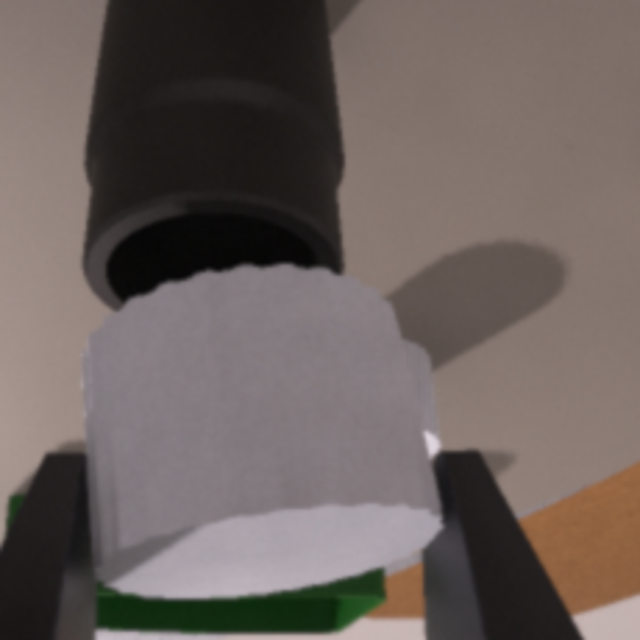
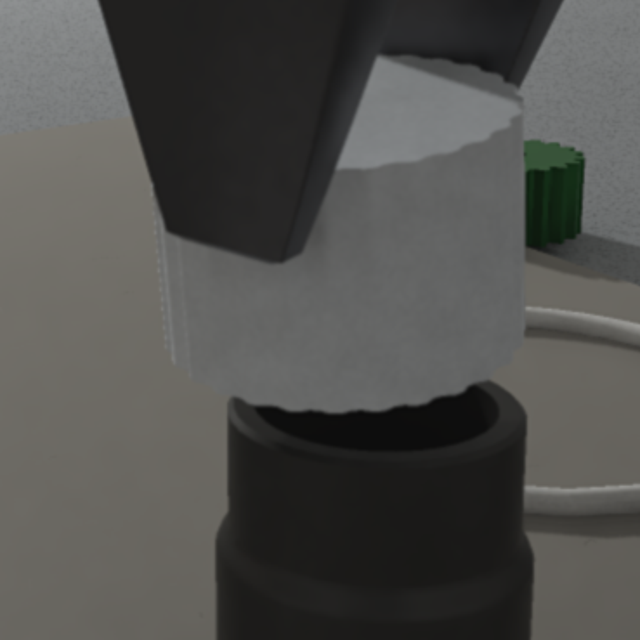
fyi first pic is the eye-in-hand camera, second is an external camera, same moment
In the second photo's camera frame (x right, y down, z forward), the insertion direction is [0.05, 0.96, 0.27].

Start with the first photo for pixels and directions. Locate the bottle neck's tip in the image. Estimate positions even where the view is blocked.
[213, 277]
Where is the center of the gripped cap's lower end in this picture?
[240, 354]
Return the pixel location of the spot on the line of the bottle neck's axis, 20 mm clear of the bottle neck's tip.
[211, 418]
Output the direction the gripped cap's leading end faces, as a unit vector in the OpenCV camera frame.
[-0.12, -0.85, 0.51]
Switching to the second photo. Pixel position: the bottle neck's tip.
[374, 404]
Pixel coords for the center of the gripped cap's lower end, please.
[341, 329]
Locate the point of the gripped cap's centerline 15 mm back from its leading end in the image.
[335, 209]
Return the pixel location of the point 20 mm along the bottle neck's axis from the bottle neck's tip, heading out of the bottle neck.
[377, 242]
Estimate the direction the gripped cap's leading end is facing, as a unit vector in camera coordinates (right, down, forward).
[0.12, 0.93, 0.36]
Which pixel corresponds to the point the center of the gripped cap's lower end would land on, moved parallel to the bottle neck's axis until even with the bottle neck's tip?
[340, 409]
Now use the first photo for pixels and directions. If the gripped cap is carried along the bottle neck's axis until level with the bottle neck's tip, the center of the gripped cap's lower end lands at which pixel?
[240, 288]
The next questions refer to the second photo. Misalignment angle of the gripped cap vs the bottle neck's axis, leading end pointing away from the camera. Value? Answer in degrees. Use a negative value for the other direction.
6
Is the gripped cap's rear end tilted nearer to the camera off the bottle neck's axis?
yes
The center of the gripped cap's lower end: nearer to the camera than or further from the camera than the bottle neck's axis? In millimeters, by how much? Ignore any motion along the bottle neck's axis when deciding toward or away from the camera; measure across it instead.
nearer, 2.1 mm
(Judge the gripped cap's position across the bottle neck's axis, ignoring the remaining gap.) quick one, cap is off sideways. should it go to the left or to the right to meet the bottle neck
to the right
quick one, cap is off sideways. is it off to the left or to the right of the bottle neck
to the left
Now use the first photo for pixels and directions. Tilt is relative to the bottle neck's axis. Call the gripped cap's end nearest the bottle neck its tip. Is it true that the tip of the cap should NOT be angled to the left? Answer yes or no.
yes
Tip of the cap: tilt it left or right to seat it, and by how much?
Right by 7°
